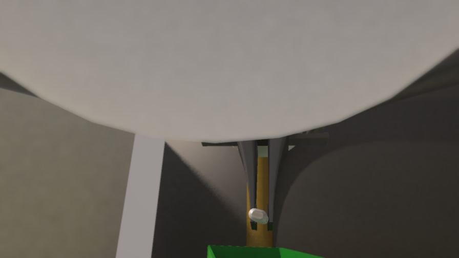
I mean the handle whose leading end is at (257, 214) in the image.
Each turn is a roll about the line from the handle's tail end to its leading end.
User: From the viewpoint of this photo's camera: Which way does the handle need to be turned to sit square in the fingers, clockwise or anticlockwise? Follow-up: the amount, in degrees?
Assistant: 14° anticlockwise

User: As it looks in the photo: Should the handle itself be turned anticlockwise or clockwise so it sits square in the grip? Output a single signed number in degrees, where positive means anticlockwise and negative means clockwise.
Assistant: 14
